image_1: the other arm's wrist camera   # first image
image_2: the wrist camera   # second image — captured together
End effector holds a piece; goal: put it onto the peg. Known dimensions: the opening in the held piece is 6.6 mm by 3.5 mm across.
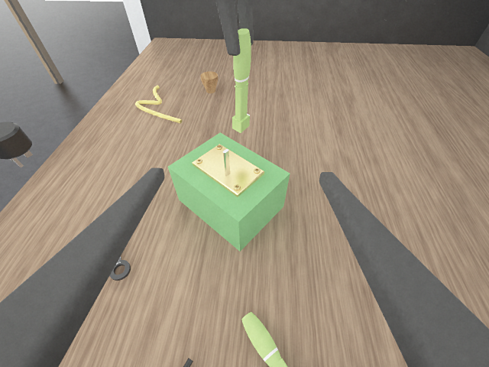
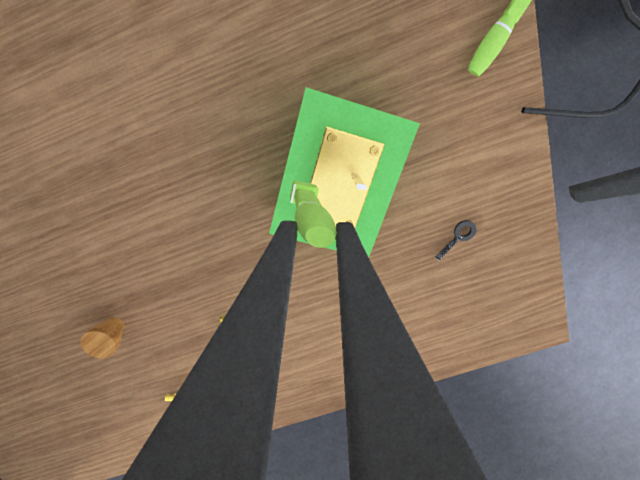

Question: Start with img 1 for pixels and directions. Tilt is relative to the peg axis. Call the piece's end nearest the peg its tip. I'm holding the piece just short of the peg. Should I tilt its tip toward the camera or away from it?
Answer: Toward the camera.
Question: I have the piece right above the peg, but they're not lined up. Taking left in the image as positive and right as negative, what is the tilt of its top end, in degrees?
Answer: -2°
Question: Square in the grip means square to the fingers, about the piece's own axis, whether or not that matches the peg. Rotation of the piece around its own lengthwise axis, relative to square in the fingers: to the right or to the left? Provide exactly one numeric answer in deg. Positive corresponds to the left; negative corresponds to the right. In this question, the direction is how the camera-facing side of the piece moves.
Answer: +11
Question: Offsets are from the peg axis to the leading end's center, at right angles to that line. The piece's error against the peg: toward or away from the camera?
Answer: Away
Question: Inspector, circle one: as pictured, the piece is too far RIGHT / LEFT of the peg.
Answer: Right
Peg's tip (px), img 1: (225, 151)
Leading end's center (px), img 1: (240, 127)
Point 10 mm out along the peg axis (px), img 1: (225, 142)
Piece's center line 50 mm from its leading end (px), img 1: (241, 80)
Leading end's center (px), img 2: (303, 191)
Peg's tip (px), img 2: (361, 186)
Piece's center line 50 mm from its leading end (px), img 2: (310, 211)
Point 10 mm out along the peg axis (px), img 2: (364, 191)
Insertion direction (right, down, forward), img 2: [-0.03, -0.39, 0.92]
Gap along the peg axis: 3 mm
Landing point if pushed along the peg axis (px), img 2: (303, 190)
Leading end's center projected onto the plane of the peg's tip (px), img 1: (240, 129)
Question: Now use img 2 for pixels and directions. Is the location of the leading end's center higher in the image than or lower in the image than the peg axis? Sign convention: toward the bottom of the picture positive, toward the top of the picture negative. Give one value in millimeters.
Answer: +2
